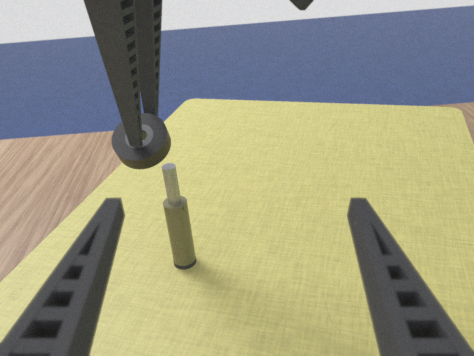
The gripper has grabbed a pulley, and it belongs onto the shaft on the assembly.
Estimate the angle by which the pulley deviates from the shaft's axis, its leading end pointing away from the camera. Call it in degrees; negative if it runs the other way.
29
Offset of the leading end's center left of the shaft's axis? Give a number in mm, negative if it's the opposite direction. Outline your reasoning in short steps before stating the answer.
Leading end at [144, 146], shaft at [168, 166]
Gap along the axis ≈ 13.8 mm
Pushed straight on, it lands at [148, 164]
Its miss has a component of 19.6 px left
Scale that way ≈ 1.54 px/mm
Offset = 19.6 / 1.54 = 12.7 mm
So: 12.7
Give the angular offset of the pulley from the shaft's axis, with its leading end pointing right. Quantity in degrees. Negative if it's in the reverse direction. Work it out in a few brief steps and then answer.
Leading end at [144, 146]
10 mm back along its center line: [140, 137]
If it were straight, that would be at [141, 132]
The difference has a component of 2.7 px left
At about 1.62 px/mm, that's 2.7 / 1.62 = 1.7 mm
Its tail end leans asin(1.7 / 10) = 10° that way, so its leading end points right
So: 10
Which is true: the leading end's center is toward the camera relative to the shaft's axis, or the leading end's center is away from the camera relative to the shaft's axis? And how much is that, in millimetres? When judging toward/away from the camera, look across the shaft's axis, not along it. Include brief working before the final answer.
Leading end at [144, 146], shaft at [168, 166]
Gap along the axis ≈ 13.8 mm
Pushed straight on, it lands at [148, 164]
Its miss has a component of 4.8 px away from the camera
Scale that way ≈ 0.7 px/mm
Offset = 4.8 / 0.7 = 6.9 mm
So: Away, 6.9 mm
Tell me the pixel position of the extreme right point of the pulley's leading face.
[171, 139]
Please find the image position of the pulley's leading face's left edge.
[118, 153]
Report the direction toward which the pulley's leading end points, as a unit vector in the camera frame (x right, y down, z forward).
[0.10, 0.48, 0.87]
